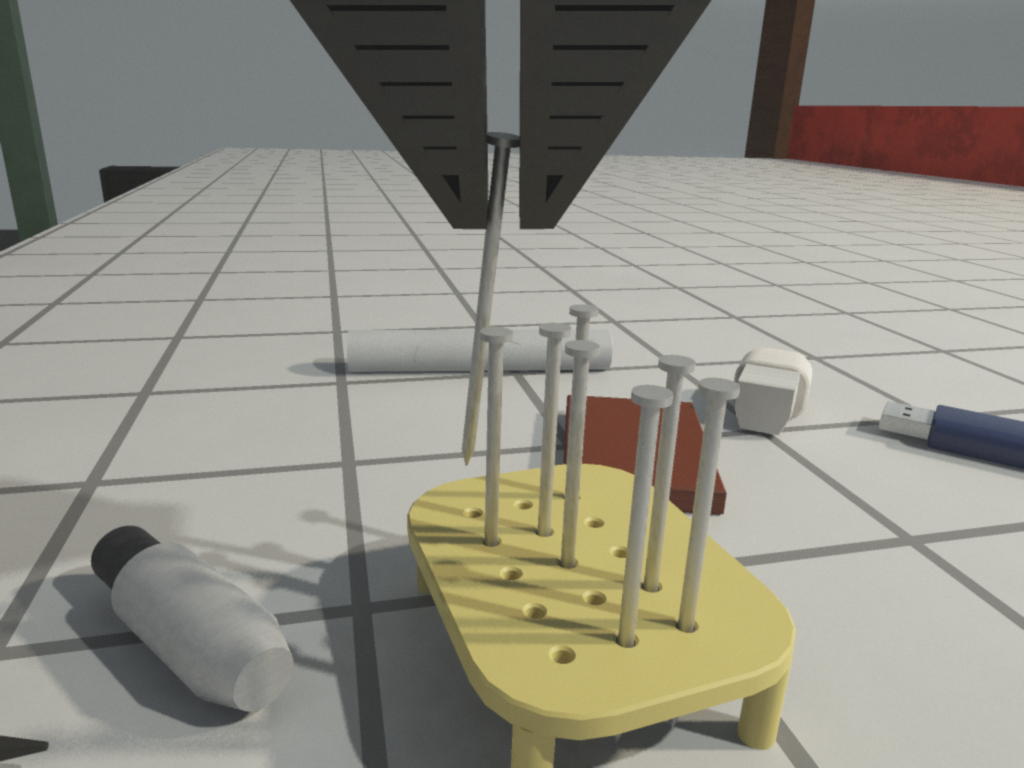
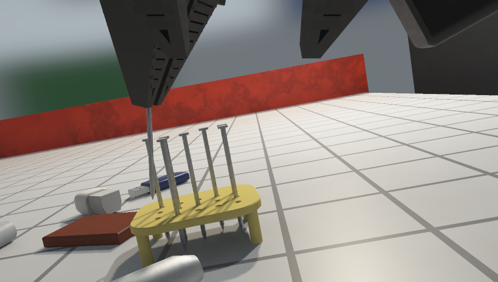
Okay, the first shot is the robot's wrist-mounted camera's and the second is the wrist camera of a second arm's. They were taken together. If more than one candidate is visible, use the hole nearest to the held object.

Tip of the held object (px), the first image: (466, 465)
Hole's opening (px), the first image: (473, 512)
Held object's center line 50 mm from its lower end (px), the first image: (503, 140)
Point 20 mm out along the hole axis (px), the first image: (475, 398)
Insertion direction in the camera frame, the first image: [-0.03, 0.94, 0.35]
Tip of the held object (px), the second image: (152, 199)
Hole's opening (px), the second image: (157, 218)
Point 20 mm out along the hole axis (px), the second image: (147, 173)
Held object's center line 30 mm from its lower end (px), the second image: (149, 128)
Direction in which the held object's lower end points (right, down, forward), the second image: [0.03, 1.00, 0.07]
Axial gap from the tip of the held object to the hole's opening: 8.8 mm
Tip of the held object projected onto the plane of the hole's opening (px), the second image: (157, 219)
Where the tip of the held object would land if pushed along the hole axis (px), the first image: (465, 514)
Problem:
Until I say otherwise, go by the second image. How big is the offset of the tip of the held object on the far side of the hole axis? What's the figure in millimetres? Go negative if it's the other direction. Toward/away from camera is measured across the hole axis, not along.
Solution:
-1.3
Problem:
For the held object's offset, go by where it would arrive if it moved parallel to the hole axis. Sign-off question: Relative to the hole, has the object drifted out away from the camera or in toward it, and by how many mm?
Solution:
In toward the camera, 1.3 mm
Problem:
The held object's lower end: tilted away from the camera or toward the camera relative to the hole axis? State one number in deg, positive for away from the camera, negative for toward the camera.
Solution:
-1
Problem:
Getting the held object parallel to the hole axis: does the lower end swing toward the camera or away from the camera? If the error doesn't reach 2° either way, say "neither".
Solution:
neither
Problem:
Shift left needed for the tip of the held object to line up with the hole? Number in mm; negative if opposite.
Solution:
-0.1
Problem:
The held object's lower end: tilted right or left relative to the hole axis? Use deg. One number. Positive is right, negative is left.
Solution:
-9
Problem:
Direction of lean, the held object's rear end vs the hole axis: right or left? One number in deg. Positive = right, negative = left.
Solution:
+9
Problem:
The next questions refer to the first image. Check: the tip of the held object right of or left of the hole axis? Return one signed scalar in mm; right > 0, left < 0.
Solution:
-1.2
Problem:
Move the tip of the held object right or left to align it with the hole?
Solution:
Right
